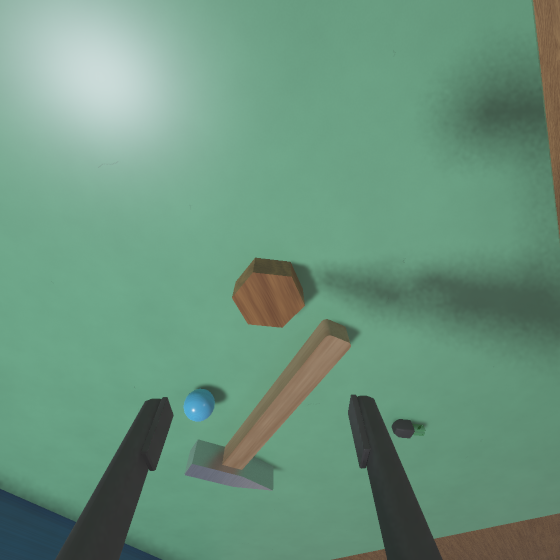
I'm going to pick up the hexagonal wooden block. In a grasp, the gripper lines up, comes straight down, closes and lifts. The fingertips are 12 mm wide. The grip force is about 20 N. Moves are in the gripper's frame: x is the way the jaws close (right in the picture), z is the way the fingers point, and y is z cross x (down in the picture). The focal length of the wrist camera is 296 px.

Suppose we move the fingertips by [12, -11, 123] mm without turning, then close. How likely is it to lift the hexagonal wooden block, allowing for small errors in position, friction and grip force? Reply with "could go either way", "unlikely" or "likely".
unlikely

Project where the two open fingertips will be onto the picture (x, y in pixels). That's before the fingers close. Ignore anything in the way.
[236, 248] and [333, 246]

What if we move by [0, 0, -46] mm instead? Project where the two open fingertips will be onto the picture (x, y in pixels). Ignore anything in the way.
[118, 555] and [383, 553]

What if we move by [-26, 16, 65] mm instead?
[167, 328] and [282, 326]
